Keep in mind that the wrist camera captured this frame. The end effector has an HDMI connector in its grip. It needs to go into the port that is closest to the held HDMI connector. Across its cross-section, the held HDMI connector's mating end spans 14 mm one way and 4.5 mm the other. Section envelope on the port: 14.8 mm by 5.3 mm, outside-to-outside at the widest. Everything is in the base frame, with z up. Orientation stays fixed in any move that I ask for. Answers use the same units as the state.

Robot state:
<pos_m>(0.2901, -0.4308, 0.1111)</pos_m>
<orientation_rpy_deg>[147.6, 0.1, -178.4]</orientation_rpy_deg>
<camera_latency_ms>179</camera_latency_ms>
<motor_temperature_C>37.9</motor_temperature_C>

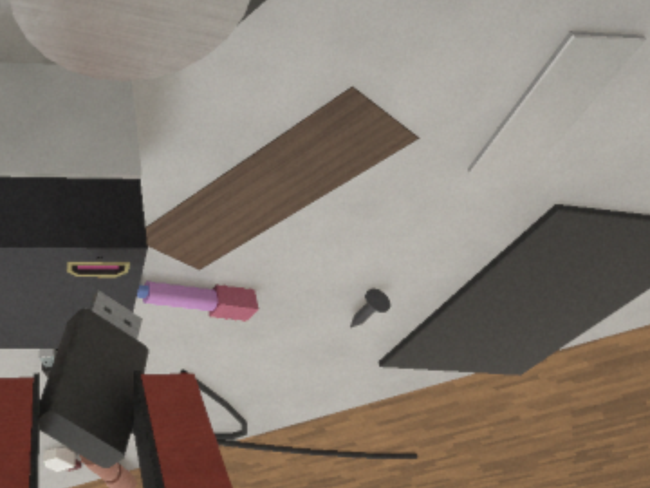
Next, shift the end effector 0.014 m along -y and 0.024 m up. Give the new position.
(0.2901, -0.4448, 0.1351)
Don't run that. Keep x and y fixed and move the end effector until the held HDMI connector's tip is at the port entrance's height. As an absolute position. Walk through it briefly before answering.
Now at (0.2901, -0.4308, 0.1111)
Move by (0.0000, 0.0000, -0.0126)
x: 0.2901 + 0.0000 = 0.2901
y: -0.4308 + 0.0000 = -0.4308
z: 0.1111 - 0.0126 = 0.0985
Answer: (0.2901, -0.4308, 0.0985)
